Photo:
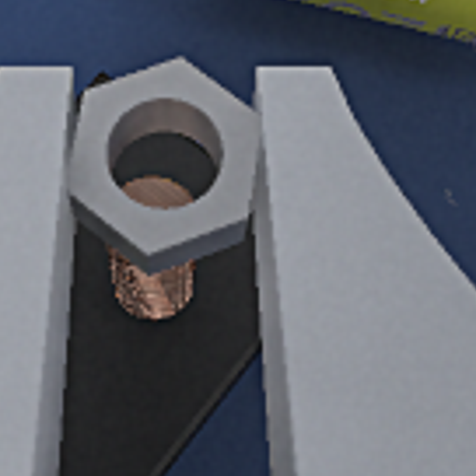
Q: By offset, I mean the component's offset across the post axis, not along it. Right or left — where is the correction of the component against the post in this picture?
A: Left

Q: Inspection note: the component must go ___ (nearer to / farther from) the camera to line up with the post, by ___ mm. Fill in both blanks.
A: Nearer to, 1.1 mm

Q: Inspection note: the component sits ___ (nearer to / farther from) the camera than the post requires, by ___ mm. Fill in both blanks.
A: Farther from, 1.1 mm
